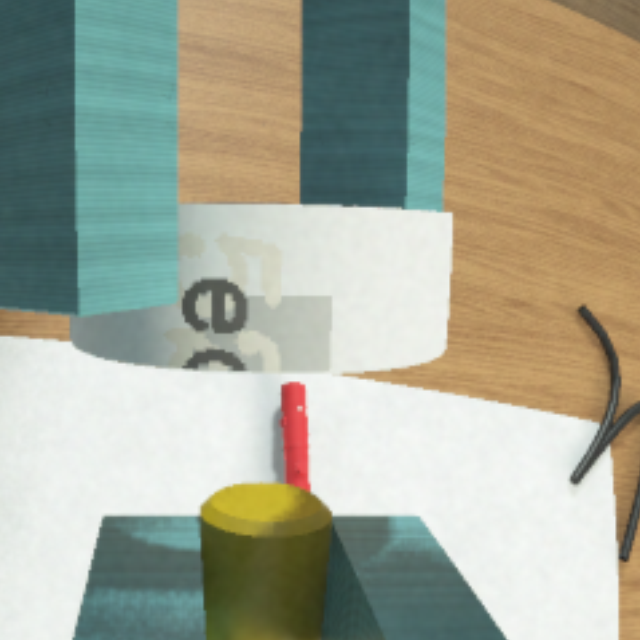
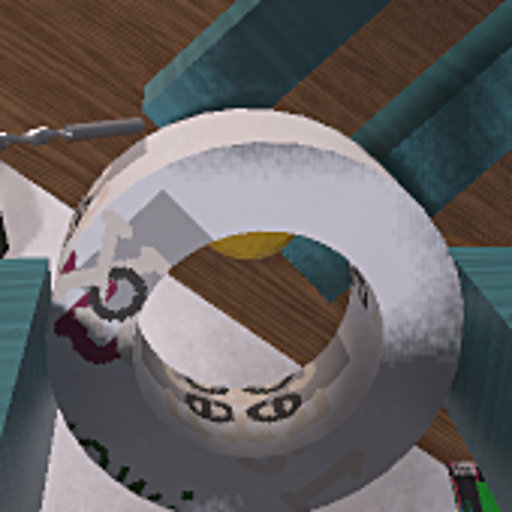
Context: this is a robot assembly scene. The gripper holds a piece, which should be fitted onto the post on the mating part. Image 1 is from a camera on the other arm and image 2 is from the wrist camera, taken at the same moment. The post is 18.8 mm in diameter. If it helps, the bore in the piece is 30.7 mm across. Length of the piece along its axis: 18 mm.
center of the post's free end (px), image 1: (266, 500)
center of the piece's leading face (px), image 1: (258, 335)
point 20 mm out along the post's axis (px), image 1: (271, 358)
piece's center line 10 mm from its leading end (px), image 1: (258, 263)
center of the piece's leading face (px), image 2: (243, 291)
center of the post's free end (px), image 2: (251, 208)
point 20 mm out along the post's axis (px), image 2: (266, 252)
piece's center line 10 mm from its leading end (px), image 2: (252, 322)
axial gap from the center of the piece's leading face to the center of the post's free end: 22.2 mm
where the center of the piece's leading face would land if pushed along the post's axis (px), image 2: (229, 237)
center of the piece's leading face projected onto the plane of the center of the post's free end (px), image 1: (253, 486)
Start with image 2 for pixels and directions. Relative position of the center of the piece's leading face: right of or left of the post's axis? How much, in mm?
left, 4.6 mm
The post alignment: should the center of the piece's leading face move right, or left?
right
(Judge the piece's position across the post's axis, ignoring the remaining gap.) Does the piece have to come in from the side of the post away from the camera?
Yes
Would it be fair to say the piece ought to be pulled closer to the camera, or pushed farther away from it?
pulled
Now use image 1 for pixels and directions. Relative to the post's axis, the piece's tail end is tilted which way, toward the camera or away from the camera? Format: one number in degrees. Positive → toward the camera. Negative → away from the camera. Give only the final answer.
1
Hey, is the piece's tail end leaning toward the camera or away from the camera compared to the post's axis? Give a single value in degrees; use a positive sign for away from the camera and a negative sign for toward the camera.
-1
